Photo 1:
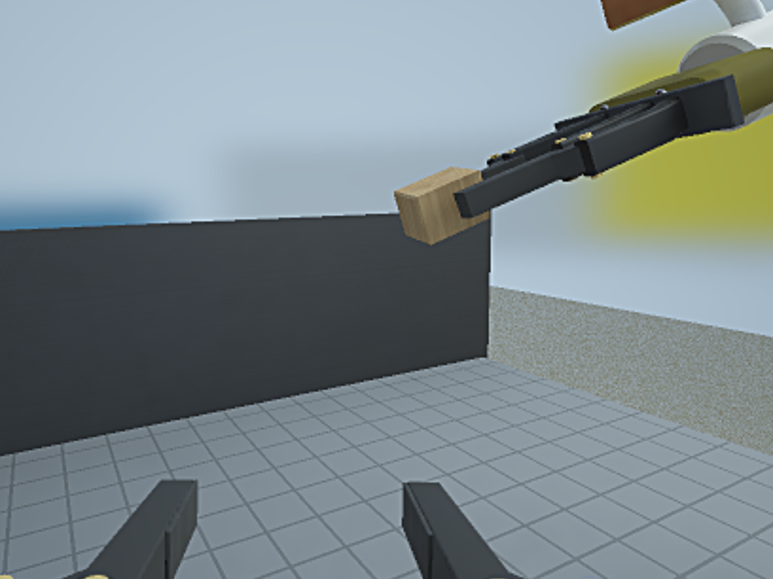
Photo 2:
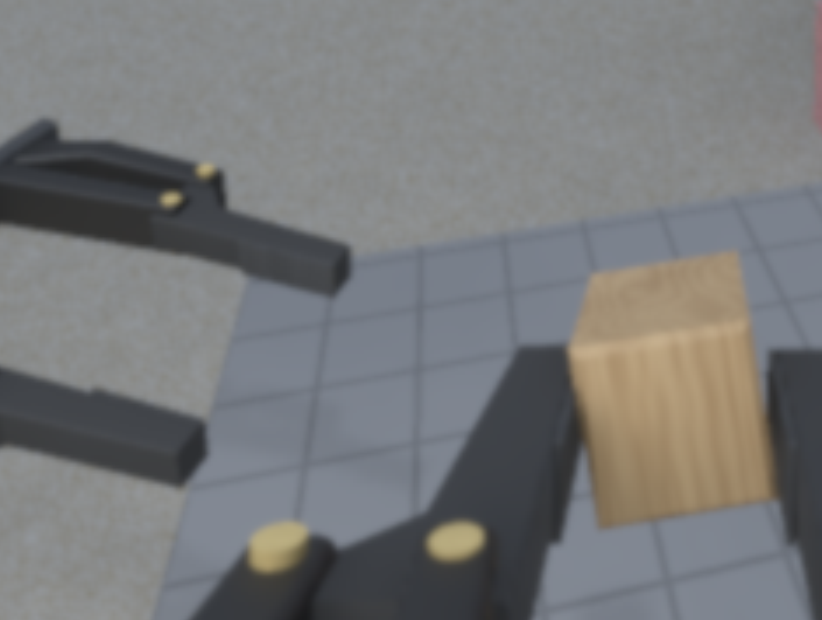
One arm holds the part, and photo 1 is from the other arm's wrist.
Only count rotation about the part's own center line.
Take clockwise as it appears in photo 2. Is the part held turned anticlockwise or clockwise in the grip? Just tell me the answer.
Anticlockwise
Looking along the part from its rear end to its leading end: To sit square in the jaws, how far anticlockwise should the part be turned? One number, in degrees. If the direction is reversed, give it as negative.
-10
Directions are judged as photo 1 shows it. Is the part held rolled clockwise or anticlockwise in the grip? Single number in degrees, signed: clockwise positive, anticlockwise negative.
10
